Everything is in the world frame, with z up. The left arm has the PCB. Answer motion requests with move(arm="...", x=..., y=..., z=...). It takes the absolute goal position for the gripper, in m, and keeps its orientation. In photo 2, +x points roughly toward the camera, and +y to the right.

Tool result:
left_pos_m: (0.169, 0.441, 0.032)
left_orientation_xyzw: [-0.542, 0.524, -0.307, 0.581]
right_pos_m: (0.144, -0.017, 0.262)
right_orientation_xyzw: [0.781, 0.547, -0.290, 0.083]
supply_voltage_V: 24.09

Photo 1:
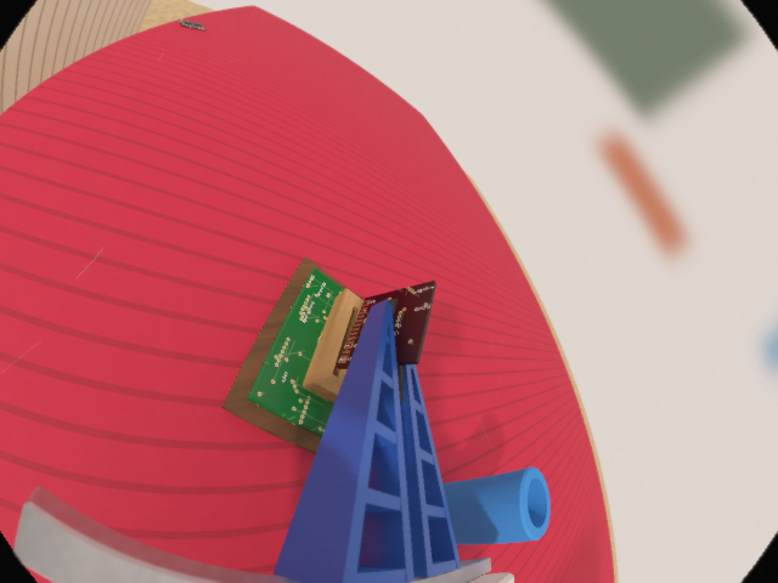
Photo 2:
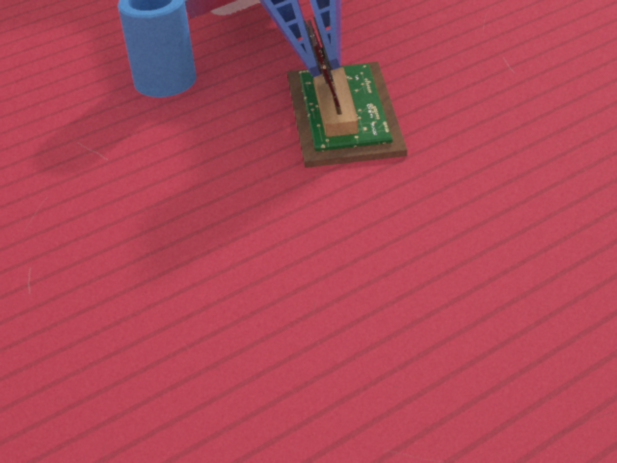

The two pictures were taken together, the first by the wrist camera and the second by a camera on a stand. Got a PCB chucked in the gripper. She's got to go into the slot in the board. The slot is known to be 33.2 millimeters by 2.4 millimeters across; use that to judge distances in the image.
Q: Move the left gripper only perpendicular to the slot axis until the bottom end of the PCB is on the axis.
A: move(arm="left", x=0.167, y=0.441, z=0.032)
